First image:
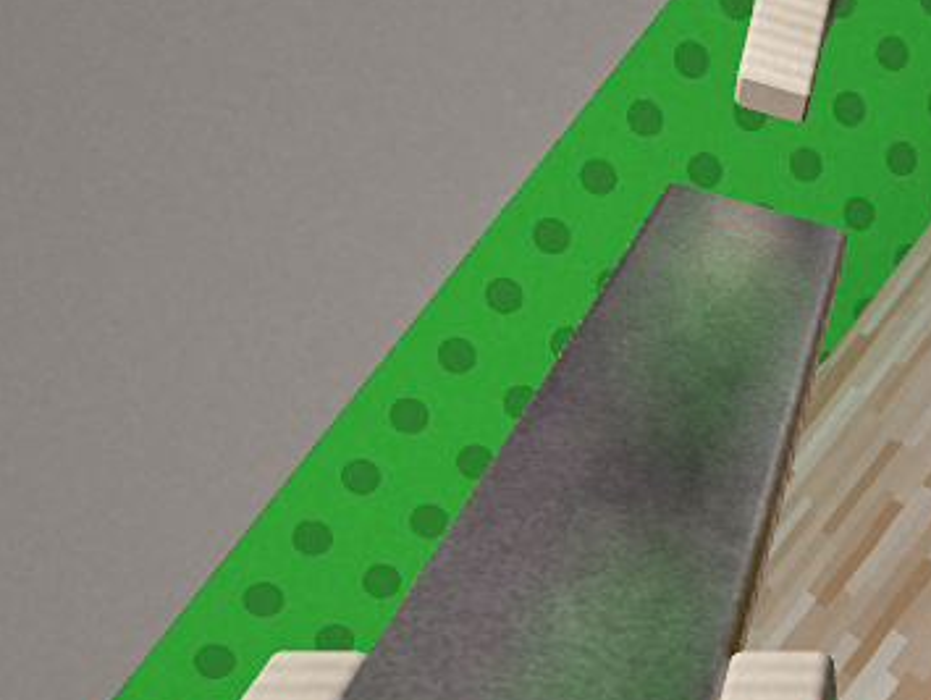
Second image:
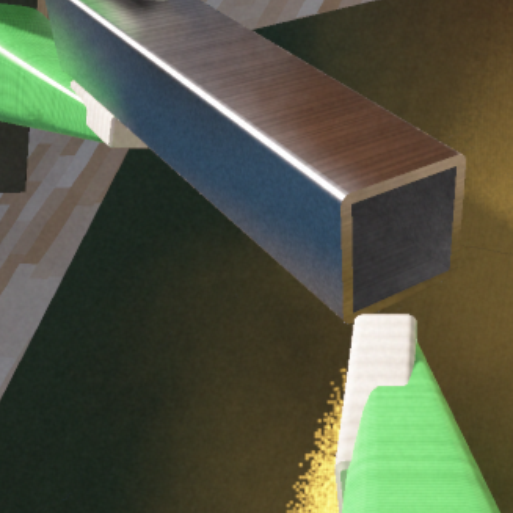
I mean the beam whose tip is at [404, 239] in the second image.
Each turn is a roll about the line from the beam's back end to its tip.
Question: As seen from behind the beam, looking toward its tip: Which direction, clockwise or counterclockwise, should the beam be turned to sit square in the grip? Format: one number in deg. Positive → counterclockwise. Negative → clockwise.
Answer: +16

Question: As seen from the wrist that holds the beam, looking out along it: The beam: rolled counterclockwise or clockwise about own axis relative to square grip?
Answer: clockwise

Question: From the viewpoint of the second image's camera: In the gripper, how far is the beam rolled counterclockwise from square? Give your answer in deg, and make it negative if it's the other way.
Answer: +16
